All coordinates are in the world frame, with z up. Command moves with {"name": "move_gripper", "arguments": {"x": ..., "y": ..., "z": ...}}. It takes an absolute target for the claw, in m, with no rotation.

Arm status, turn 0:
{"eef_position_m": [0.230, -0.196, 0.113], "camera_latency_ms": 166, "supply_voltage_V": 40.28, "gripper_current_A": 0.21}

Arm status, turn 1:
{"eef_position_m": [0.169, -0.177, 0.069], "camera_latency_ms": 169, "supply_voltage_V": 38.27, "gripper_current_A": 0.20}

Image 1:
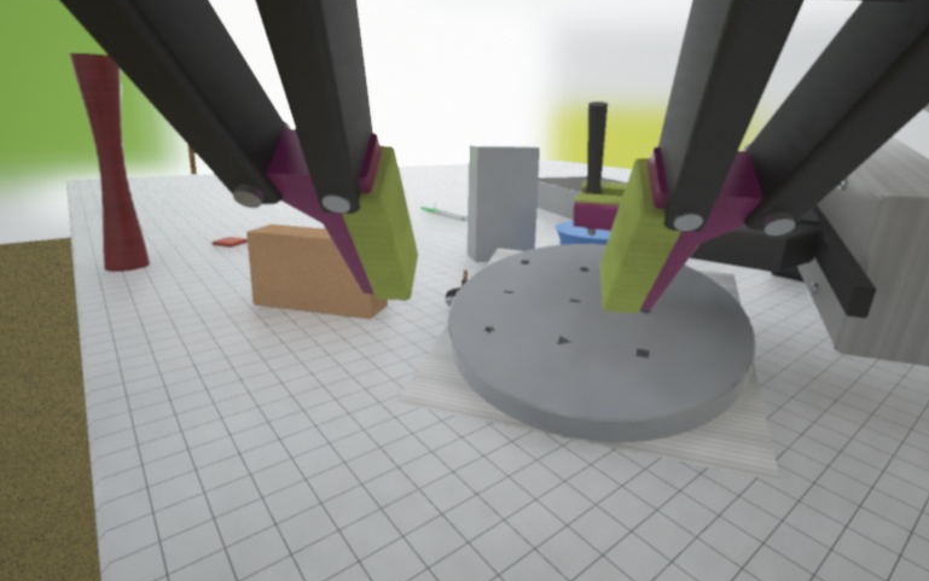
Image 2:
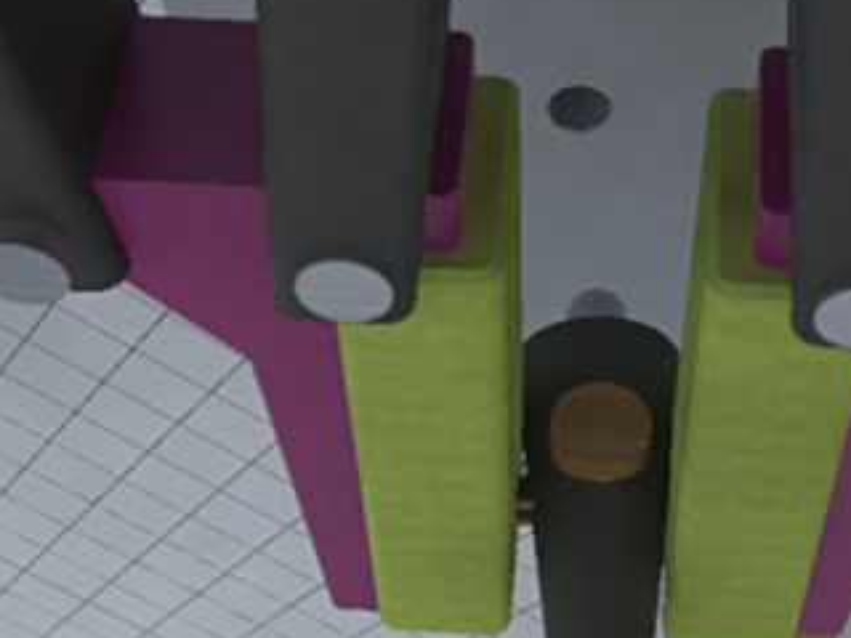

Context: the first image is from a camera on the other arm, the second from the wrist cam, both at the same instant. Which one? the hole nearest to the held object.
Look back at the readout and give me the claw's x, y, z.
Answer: [0.169, -0.177, 0.069]
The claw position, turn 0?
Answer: [0.230, -0.196, 0.113]
